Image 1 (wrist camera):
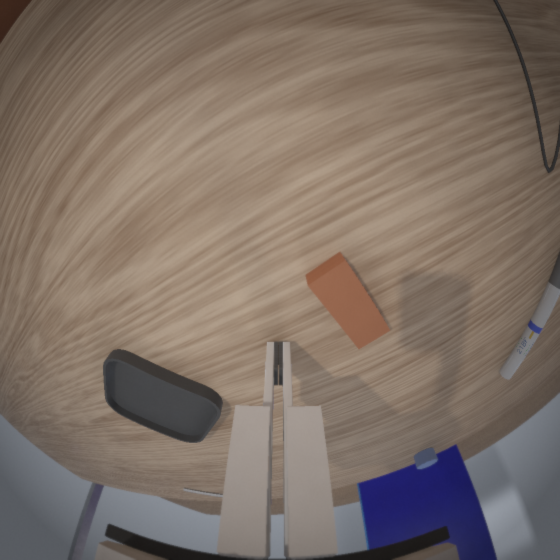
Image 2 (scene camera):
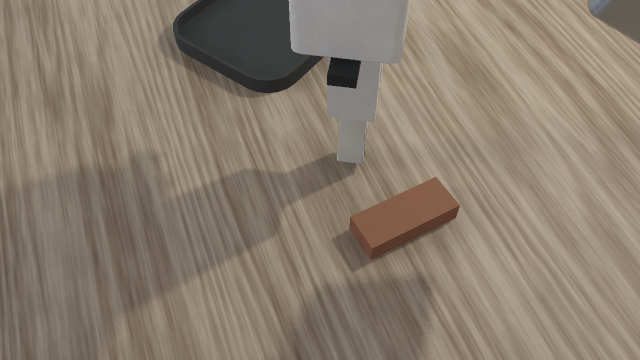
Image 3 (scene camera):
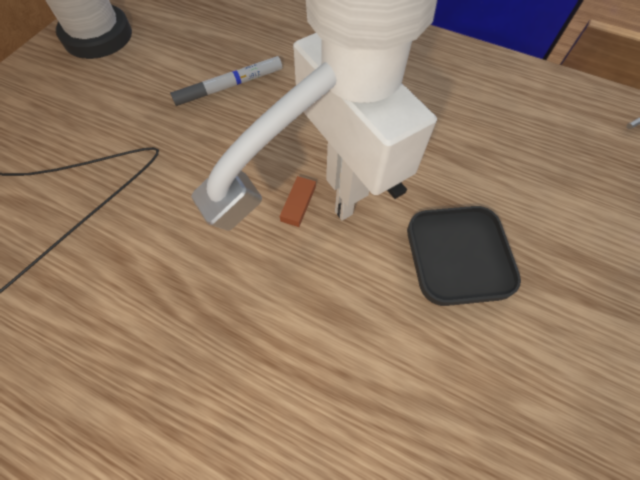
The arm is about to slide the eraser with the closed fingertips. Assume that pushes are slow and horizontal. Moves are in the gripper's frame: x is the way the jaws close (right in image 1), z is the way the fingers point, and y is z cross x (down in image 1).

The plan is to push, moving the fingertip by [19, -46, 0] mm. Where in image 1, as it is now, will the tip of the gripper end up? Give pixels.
[319, 279]

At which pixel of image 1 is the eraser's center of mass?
[351, 304]

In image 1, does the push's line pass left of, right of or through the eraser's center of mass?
Left of it

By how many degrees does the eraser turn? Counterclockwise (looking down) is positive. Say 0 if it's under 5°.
-23
